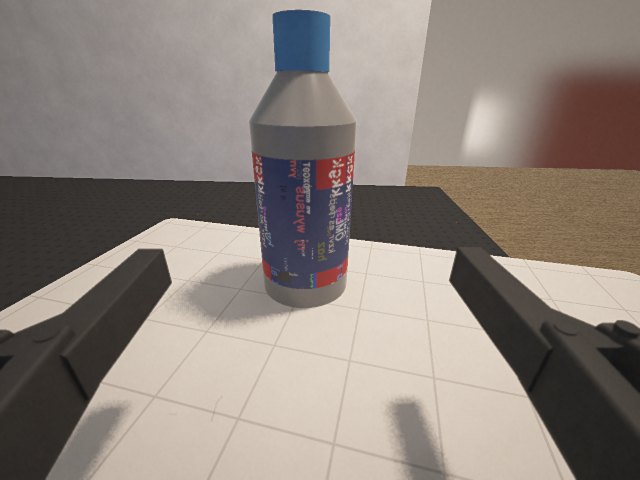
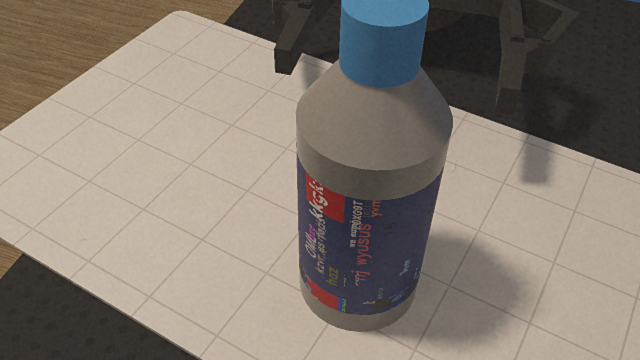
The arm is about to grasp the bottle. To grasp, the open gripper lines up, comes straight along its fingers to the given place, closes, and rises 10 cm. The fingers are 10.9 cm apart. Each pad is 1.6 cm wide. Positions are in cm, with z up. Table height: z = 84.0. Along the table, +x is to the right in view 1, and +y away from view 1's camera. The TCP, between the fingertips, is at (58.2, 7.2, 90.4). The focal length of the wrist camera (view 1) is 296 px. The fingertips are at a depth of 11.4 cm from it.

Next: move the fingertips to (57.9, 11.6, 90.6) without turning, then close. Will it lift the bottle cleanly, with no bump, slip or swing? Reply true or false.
false

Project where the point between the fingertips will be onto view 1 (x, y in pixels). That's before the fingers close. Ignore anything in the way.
(308, 216)

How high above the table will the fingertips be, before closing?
6.6 cm

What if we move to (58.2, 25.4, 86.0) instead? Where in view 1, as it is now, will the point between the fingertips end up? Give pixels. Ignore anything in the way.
(316, 205)

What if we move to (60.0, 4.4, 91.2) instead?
(373, 295)
